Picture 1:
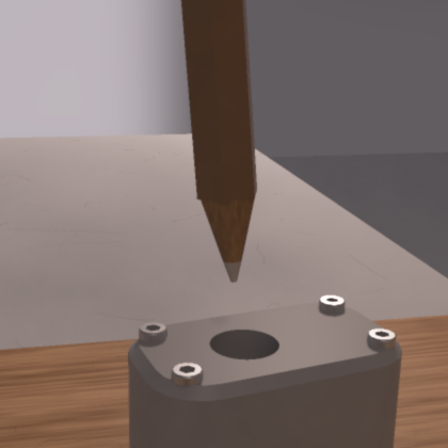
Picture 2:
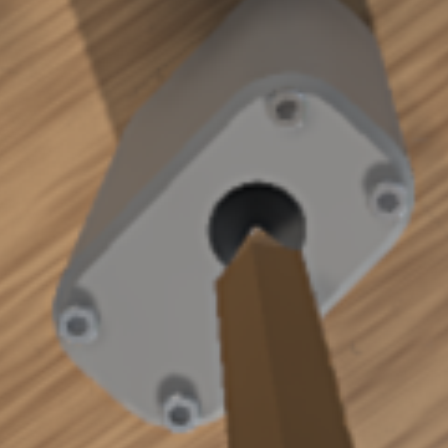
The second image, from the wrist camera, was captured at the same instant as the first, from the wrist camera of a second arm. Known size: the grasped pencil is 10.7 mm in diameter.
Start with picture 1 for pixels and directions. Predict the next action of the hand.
Tilt the grasped pencil's rear end 5.4 degrees to the right, pivoting on its leading end. Shift the grasped pencil 2 mm to the right and 5 mm further from the camera. Then slide it straight in.
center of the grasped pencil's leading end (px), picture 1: (233, 281)
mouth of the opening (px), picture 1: (244, 343)
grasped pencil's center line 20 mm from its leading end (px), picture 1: (225, 163)
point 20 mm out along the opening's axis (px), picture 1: (248, 236)
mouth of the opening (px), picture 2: (257, 229)
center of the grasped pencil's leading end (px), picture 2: (256, 232)
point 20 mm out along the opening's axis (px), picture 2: (251, 302)
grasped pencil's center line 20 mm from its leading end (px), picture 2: (269, 312)
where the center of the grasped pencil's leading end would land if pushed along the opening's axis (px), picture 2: (259, 189)
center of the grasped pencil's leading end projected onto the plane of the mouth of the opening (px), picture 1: (231, 355)

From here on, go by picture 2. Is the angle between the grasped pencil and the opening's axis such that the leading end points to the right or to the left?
left

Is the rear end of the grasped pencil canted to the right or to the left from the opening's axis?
right
